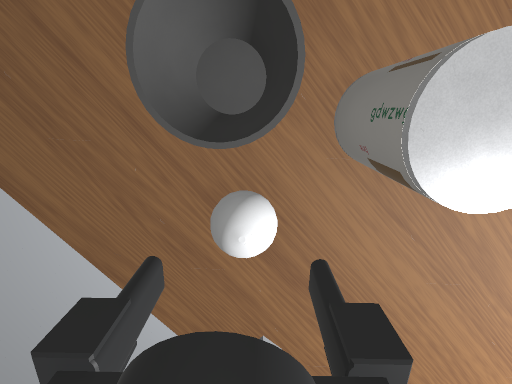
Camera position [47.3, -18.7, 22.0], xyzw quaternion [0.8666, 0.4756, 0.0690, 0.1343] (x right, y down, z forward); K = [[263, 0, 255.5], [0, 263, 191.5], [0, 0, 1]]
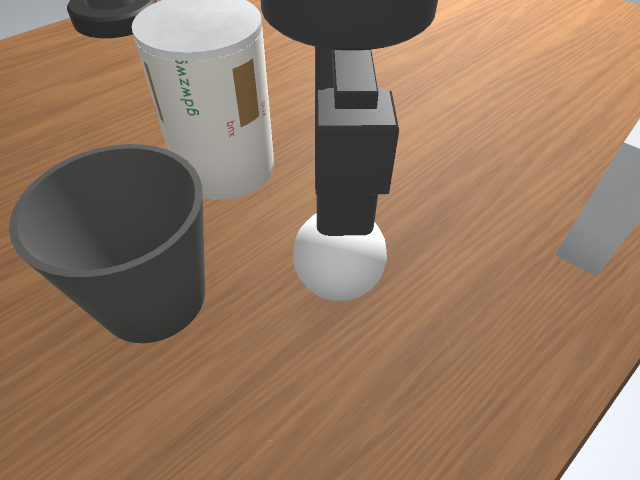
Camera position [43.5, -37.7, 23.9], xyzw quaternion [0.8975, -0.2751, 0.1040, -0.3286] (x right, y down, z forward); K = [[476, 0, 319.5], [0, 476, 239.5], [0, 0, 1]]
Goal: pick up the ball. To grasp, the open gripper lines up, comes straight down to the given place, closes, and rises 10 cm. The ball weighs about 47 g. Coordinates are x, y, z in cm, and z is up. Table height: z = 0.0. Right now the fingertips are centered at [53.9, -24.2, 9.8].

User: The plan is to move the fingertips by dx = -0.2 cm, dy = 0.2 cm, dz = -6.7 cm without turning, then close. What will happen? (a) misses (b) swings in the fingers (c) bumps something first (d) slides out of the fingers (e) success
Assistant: e

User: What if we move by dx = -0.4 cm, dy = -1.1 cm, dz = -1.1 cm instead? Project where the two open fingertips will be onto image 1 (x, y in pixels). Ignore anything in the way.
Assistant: [150, 266] and [284, 268]

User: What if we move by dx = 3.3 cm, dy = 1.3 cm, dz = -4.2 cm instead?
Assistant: [227, 264] and [336, 266]
